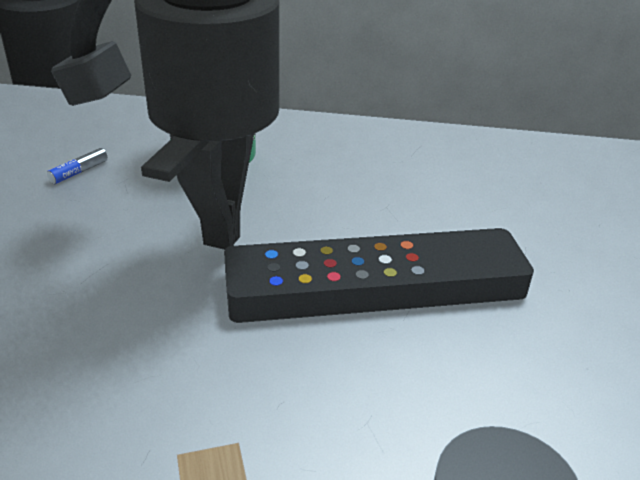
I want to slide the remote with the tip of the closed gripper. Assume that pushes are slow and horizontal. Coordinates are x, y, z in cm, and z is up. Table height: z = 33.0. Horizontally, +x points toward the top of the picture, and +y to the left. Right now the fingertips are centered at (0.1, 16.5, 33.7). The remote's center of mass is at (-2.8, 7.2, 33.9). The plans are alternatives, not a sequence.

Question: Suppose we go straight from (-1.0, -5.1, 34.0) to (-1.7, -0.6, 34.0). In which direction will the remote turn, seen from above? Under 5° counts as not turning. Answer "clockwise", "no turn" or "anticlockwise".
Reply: no turn

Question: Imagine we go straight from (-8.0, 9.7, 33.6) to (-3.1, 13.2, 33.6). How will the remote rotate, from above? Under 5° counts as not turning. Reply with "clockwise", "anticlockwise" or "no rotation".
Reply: clockwise

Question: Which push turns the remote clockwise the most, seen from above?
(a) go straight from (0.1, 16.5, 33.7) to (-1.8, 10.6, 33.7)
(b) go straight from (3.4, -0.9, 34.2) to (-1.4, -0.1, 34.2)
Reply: (b)

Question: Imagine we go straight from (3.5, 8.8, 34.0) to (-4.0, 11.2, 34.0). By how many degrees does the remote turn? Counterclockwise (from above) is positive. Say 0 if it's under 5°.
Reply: 24

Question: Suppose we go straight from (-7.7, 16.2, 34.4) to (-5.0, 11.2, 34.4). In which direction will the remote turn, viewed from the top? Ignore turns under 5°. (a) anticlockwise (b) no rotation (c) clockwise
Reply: c

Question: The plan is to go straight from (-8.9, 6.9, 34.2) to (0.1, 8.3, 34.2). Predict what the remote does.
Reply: It slides, and turns clockwise by about 35° (seen from above).

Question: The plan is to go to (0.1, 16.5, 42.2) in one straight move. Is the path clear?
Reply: Yes.

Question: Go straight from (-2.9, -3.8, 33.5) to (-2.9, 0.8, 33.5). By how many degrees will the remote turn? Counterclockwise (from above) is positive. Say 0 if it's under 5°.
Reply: 0

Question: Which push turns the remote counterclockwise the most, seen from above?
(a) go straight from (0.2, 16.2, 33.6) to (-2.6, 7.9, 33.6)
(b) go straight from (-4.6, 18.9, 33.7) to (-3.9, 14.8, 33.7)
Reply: (a)
